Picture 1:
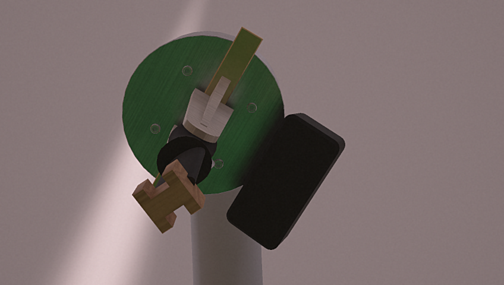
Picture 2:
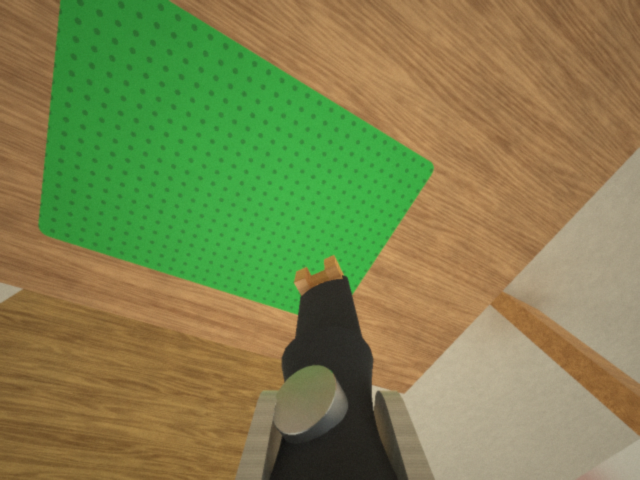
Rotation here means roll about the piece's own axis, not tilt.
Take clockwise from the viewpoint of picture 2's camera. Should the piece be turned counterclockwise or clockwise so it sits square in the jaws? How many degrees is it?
Clockwise, 25°

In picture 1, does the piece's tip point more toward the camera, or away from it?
Toward

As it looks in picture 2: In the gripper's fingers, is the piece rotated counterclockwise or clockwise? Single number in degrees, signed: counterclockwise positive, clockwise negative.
25
